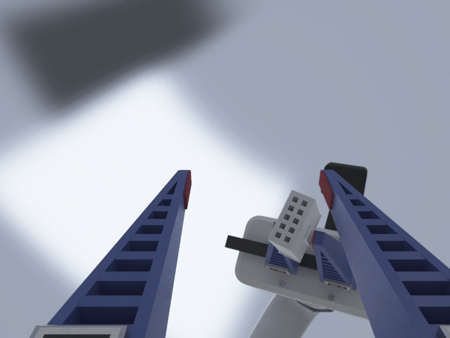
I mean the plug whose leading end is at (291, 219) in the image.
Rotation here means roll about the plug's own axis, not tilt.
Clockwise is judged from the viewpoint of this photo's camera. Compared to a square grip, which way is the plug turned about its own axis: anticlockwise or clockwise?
Clockwise

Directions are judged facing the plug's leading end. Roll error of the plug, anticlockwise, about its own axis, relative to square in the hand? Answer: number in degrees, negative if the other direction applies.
-13

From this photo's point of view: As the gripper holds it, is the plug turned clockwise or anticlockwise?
Clockwise

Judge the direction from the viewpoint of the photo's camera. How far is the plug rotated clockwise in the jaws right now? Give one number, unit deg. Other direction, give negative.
13
